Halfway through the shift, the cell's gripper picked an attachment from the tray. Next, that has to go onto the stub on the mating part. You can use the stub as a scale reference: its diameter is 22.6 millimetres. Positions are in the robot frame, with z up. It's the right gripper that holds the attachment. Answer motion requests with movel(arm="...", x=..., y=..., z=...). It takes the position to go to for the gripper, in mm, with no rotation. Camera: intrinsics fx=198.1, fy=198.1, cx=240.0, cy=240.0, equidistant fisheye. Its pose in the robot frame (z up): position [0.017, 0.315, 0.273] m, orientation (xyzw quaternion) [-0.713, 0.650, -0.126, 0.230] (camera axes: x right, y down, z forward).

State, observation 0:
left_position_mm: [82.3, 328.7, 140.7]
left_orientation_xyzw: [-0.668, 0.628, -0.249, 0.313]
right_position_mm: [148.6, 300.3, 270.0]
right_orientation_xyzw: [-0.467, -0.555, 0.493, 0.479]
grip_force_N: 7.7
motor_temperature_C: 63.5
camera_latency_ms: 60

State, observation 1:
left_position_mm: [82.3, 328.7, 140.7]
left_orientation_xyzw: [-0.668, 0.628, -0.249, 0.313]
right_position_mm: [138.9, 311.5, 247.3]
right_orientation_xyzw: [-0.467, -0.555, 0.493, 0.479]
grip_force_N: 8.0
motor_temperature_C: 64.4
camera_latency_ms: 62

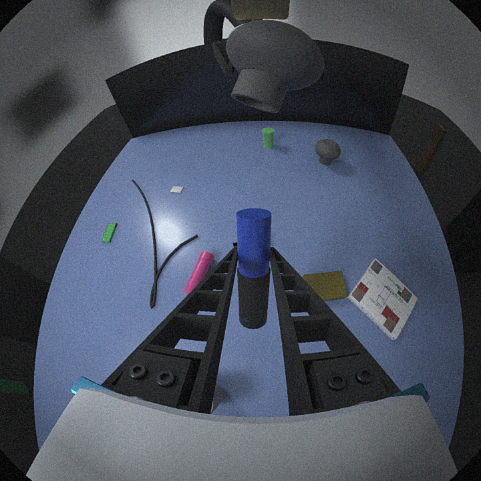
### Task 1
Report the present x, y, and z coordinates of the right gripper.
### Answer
[138.9, 311.5, 247.3]
